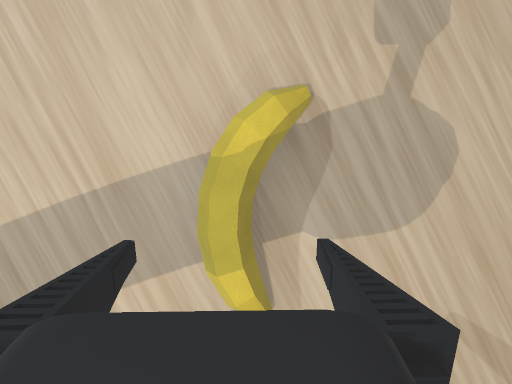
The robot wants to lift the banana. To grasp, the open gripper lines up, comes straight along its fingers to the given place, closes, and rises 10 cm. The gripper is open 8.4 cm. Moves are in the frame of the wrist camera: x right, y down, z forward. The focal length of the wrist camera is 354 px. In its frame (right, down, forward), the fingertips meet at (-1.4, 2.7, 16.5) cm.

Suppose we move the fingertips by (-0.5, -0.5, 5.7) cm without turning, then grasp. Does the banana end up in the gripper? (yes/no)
yes

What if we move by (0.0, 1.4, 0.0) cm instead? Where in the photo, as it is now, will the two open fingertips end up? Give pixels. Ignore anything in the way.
(135, 281) and (316, 279)

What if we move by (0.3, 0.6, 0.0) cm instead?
(141, 264) and (322, 262)
